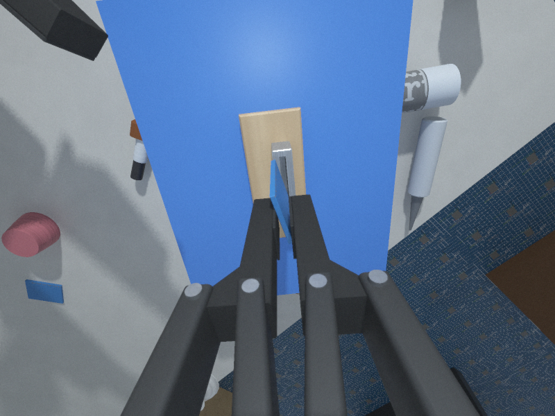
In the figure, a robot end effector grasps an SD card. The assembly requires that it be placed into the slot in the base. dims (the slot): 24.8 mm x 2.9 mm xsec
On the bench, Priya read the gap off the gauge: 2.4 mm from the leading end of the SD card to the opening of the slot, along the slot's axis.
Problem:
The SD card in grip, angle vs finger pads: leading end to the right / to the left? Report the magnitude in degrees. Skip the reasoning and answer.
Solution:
0°

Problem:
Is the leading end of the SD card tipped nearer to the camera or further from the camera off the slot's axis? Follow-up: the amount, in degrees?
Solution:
5° nearer

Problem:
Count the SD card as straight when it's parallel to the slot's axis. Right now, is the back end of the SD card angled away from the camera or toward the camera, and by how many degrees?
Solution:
Away from the camera, 5 degrees

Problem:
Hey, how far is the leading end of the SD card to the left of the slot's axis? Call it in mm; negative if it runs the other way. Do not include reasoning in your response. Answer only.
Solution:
+1.9

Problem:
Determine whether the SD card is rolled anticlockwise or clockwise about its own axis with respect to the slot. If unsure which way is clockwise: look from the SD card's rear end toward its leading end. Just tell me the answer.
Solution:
Anticlockwise

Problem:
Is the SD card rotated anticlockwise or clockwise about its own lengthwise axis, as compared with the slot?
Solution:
Anticlockwise

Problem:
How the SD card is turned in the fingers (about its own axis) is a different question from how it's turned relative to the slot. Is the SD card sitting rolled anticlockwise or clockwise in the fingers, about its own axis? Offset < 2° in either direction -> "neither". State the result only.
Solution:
Anticlockwise

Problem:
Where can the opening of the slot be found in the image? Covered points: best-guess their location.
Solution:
(284, 181)

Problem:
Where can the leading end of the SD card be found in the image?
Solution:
(281, 182)

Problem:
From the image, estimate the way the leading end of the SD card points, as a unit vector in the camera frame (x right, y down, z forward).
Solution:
[0.00, -0.55, 0.83]

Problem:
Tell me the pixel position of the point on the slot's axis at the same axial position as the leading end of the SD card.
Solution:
(285, 183)

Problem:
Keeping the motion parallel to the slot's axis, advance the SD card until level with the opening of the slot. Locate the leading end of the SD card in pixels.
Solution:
(280, 180)

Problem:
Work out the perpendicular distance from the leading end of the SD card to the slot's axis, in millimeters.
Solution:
2.1
